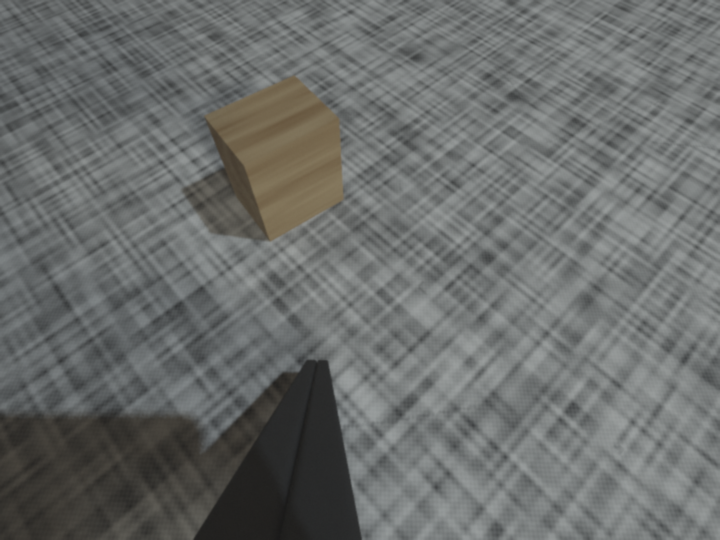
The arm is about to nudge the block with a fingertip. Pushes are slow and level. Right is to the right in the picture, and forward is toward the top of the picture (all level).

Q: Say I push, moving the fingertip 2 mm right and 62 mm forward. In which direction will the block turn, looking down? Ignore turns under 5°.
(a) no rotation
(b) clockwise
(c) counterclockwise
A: c

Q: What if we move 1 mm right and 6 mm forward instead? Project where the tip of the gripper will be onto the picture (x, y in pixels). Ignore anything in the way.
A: (325, 355)

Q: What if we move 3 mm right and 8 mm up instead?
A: (326, 370)
